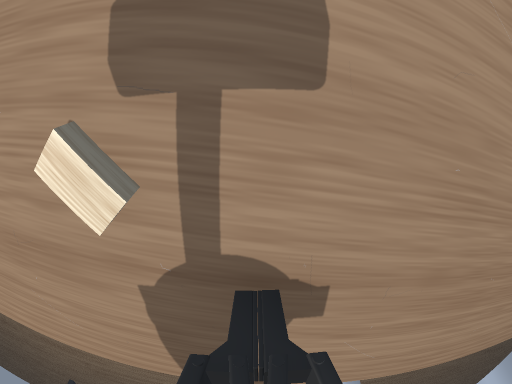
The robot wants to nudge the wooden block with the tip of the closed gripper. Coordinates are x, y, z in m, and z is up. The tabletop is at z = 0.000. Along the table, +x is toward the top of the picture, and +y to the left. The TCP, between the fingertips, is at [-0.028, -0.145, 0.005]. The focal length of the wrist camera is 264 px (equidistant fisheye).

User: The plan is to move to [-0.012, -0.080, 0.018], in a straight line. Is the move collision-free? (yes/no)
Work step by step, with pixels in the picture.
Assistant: Path of the gripper's tip: [257, 300] to [110, 288]
Height above the table: 0.005 m to 0.018 m
Nothing is in the way.
Answer: yes
